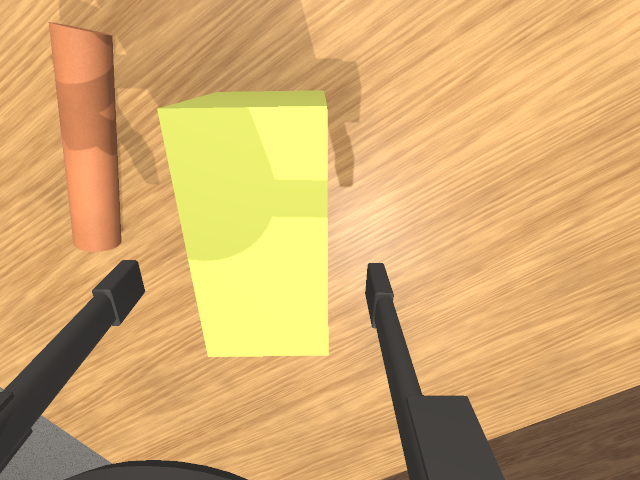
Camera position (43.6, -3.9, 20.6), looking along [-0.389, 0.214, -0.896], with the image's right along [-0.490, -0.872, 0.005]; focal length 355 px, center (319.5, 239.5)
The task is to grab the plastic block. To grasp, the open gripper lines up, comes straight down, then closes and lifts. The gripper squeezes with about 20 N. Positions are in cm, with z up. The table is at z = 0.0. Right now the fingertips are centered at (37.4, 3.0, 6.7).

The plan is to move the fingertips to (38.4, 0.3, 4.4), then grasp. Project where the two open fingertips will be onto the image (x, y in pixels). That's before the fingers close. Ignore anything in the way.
(190, 214) and (400, 217)

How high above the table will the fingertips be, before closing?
4.4 cm

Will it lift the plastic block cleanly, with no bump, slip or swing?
Yes.

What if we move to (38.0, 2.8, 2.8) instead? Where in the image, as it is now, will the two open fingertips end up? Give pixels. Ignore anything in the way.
(168, 229) and (355, 232)

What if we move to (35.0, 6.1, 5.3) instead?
(139, 319) and (330, 320)

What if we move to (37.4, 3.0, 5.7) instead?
(151, 264) and (363, 267)

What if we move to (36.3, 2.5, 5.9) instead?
(172, 281) and (383, 283)

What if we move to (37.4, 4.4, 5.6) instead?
(130, 276) and (338, 278)

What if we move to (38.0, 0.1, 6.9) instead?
(180, 239) and (419, 242)

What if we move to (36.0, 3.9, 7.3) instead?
(140, 313) and (361, 315)
